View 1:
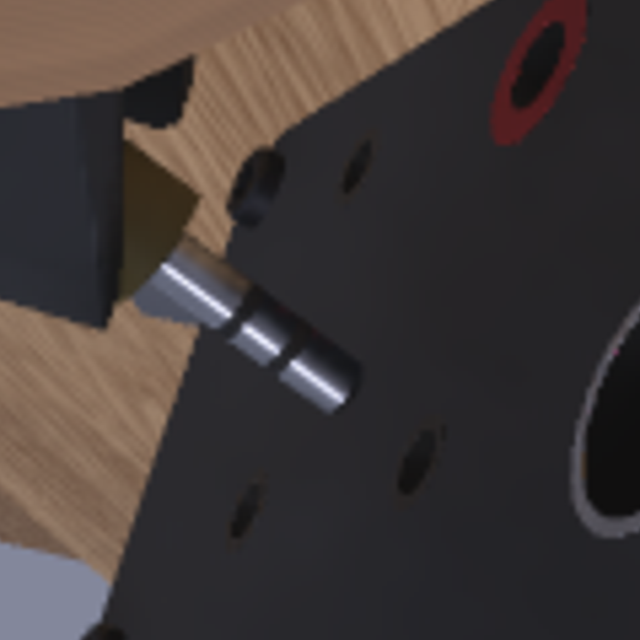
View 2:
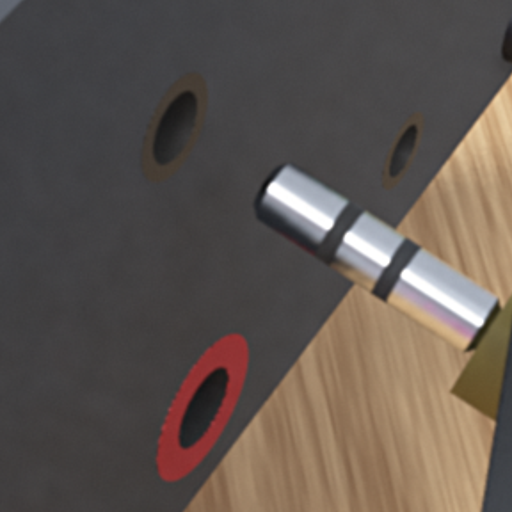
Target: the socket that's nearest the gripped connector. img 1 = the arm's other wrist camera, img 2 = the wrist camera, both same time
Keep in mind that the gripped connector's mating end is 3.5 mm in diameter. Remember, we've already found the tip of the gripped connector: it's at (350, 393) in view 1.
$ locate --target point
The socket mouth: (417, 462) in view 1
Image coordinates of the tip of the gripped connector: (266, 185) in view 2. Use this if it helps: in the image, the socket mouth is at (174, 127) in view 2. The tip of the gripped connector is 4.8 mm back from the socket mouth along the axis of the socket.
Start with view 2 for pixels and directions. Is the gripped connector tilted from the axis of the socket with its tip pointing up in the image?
yes

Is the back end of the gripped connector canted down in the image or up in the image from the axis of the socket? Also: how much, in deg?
8° down

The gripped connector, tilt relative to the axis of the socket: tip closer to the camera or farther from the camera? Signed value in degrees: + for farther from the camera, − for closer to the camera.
-11

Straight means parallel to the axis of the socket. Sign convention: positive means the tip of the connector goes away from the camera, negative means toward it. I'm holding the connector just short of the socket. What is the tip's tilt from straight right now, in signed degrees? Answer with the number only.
-11

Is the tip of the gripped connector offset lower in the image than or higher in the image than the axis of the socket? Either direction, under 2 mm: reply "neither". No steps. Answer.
neither

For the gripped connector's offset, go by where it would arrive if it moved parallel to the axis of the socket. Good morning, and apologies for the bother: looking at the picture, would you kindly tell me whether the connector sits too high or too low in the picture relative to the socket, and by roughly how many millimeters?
Too low, by 0.7 mm

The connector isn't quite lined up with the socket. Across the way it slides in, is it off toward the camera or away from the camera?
away

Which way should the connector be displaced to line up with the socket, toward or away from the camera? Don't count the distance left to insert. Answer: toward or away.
toward
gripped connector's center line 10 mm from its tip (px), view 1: (214, 290)
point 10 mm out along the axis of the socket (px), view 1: (266, 397)
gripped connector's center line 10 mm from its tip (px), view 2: (425, 289)
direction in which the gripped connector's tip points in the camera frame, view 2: [-0.84, -0.54, 0.00]
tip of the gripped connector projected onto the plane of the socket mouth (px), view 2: (188, 149)
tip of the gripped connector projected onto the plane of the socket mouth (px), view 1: (422, 424)

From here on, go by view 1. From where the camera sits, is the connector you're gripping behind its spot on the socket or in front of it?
Behind

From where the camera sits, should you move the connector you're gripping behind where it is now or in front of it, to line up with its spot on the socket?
In front
